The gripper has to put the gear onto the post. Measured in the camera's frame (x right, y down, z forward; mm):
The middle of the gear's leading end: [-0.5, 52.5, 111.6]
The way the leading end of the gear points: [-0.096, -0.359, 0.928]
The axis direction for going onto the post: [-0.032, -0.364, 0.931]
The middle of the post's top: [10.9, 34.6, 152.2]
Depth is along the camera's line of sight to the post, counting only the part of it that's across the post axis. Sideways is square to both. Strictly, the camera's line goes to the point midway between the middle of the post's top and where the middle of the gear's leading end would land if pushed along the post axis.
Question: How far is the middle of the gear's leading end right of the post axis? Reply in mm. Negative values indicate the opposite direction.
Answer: -12.9
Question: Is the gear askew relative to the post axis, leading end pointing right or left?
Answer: left
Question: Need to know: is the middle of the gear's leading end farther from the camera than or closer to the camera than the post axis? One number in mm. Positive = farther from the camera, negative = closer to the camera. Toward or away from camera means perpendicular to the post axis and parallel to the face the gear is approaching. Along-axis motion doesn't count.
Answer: 0.6
